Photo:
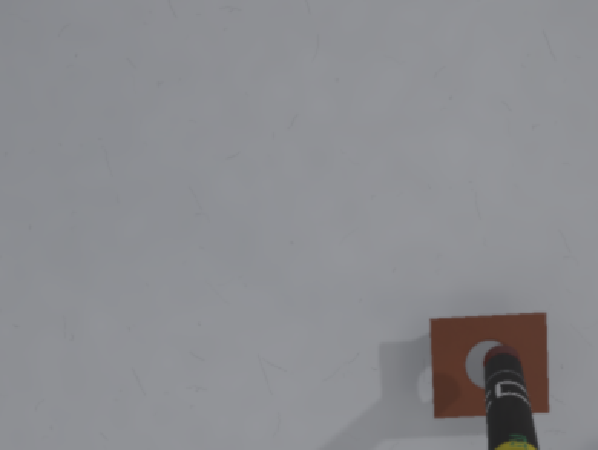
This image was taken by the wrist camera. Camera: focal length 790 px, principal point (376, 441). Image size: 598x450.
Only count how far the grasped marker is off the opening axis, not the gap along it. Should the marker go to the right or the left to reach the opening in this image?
The left
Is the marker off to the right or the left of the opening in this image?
The right
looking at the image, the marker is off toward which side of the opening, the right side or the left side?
the right side
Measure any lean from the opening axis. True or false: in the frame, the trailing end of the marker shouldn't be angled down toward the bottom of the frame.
True
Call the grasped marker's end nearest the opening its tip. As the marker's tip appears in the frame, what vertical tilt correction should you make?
Tip tilted down
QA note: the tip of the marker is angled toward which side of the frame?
Right
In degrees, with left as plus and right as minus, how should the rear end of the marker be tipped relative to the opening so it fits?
-4°
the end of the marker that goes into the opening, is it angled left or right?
right
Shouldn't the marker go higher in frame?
No
